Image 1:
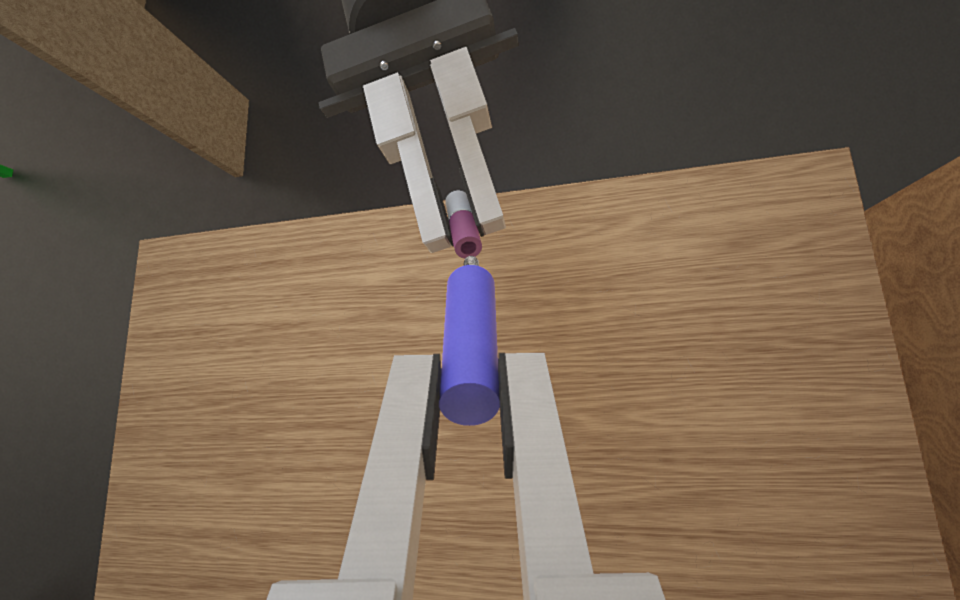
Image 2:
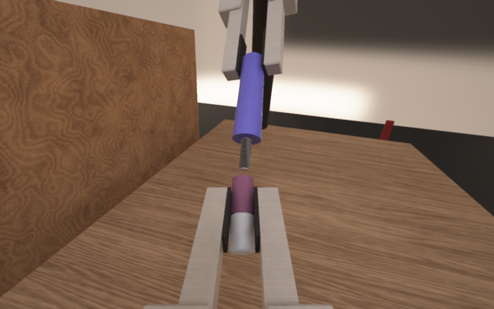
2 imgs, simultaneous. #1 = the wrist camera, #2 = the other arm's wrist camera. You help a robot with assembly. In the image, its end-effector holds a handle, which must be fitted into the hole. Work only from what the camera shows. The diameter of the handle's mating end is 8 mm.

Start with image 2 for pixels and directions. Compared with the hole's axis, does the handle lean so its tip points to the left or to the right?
left

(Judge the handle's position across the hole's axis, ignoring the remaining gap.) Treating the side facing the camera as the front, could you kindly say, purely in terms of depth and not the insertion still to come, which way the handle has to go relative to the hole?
Toward the front

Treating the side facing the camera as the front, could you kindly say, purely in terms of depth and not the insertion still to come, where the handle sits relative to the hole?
Behind it

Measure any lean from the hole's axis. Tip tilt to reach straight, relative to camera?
15° toward the camera.

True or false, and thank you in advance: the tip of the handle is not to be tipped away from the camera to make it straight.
True

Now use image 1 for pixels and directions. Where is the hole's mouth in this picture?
(468, 247)

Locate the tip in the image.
(471, 262)

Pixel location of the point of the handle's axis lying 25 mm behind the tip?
(470, 287)

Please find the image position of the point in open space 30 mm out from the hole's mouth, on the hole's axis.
(477, 287)

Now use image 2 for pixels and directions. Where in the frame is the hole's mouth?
(242, 179)

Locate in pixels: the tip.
(243, 169)

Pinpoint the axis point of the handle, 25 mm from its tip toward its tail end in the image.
(246, 137)

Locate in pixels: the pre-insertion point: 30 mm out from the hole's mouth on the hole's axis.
(243, 143)

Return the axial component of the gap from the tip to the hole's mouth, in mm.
8.9

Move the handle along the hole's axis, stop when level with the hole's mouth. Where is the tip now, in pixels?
(243, 181)

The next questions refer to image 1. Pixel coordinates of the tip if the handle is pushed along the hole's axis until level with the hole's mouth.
(468, 251)

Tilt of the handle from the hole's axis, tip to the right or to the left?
right

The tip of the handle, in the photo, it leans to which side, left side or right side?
right
